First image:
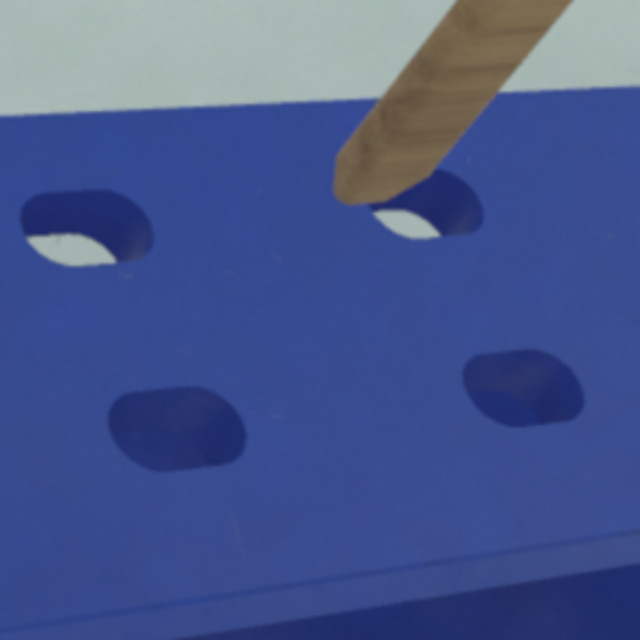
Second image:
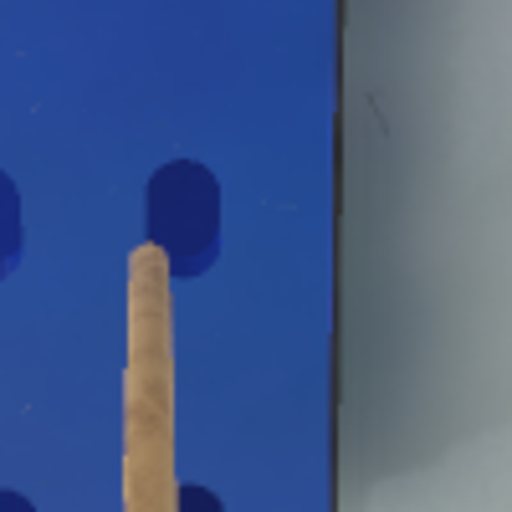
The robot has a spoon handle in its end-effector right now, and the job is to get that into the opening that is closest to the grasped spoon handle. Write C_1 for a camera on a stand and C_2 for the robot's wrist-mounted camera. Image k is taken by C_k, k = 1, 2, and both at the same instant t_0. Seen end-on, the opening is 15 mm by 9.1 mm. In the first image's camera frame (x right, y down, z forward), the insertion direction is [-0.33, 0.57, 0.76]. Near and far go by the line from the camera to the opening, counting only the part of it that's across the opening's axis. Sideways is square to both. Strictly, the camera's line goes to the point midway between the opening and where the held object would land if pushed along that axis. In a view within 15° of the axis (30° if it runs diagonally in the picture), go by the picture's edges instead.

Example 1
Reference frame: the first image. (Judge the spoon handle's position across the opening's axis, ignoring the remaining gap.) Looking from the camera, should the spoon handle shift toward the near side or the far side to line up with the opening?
Near side
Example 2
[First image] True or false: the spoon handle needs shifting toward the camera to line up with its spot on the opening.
True
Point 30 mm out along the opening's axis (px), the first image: [327, 242]
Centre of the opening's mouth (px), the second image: [183, 219]
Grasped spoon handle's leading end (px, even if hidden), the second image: [150, 275]
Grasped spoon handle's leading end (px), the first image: [361, 192]
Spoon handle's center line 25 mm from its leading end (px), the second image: [150, 365]
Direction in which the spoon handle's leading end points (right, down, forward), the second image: [0.00, -0.44, 0.90]
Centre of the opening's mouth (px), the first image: [177, 428]
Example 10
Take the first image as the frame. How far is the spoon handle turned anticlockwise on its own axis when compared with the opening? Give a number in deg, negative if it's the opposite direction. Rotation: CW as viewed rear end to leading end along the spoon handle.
3
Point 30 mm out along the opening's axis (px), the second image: [186, 309]
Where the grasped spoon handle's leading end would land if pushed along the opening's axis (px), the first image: [202, 391]
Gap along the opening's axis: 31.8 mm
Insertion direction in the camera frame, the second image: [0.00, -0.44, 0.90]
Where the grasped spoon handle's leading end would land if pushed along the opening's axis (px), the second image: [151, 184]
